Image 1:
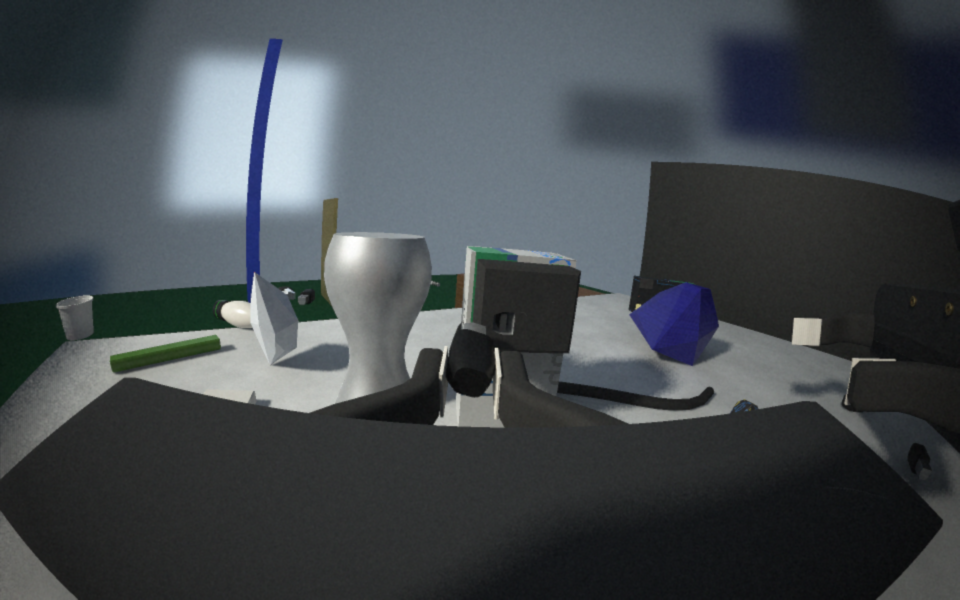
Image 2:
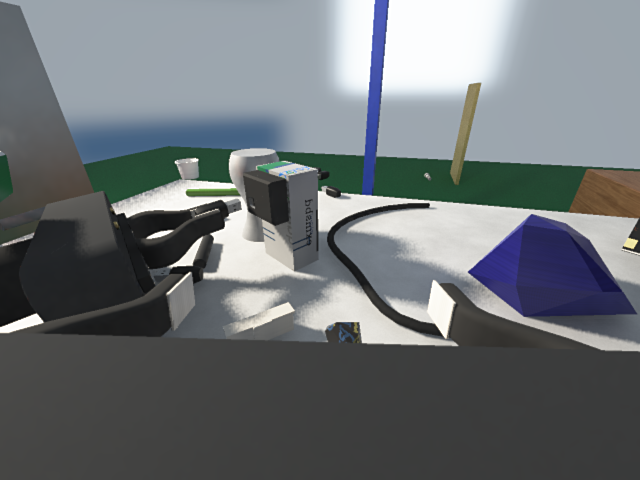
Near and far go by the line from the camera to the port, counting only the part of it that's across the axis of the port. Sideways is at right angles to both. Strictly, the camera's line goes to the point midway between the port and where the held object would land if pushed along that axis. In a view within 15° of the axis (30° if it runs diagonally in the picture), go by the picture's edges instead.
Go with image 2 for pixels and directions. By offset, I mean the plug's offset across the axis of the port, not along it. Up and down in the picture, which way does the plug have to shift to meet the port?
Down
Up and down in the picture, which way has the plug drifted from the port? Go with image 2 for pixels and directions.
Up
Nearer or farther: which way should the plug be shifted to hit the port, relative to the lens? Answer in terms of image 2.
Nearer
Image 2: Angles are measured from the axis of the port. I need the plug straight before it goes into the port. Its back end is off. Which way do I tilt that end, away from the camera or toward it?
Toward the camera.
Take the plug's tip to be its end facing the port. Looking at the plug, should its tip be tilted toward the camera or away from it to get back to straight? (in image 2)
away
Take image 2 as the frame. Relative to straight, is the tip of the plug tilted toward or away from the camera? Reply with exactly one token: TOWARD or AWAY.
TOWARD
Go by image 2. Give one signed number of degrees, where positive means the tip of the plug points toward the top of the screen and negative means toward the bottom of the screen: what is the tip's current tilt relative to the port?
3
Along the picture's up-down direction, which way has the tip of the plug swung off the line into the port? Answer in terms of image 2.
Upward
